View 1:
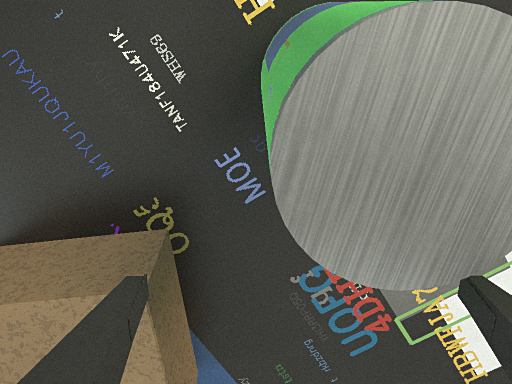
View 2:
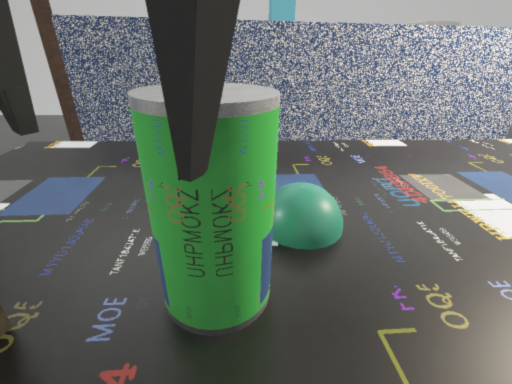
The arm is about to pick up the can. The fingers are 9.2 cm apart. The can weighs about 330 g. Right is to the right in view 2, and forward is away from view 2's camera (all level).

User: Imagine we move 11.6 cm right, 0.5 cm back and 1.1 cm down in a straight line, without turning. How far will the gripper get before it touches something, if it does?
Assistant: About 4.6 cm
